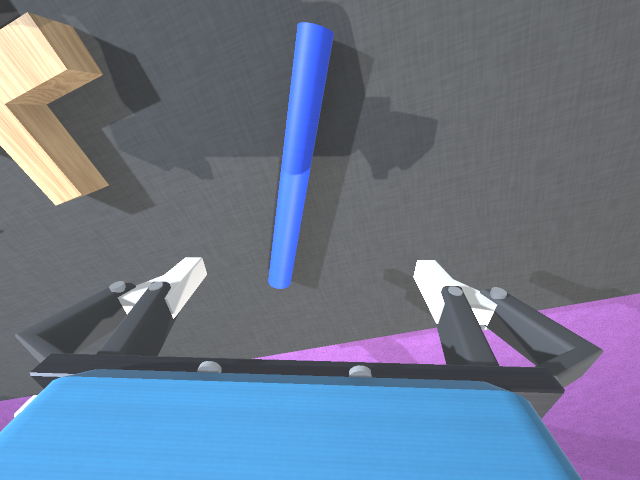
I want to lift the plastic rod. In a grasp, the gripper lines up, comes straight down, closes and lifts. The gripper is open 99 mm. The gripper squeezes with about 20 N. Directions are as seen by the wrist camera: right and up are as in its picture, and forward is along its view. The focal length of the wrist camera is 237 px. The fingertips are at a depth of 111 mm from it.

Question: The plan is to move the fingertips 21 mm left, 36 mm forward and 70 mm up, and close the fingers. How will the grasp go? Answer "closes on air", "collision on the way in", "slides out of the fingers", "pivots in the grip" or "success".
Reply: success

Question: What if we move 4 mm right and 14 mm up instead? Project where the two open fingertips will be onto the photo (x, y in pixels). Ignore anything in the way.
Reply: (212, 236) and (422, 238)

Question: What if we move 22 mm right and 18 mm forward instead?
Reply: (259, 262) and (442, 265)

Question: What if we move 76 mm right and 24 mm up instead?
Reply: (364, 216) and (580, 217)

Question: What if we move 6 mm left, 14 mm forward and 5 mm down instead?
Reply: (206, 273) and (393, 276)
